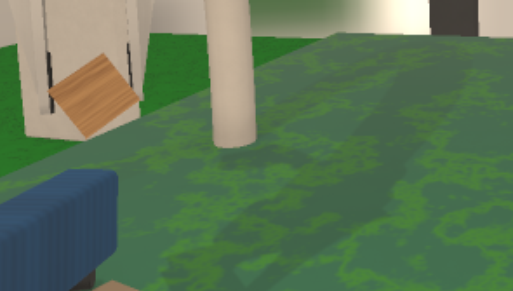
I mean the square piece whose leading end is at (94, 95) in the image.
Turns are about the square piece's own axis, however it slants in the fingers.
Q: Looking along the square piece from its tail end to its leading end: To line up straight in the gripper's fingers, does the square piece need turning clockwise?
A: No

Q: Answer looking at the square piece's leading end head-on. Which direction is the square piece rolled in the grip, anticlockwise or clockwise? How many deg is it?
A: 31° anticlockwise

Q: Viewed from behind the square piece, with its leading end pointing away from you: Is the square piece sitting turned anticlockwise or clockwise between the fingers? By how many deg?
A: 31° clockwise

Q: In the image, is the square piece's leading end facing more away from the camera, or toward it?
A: Toward
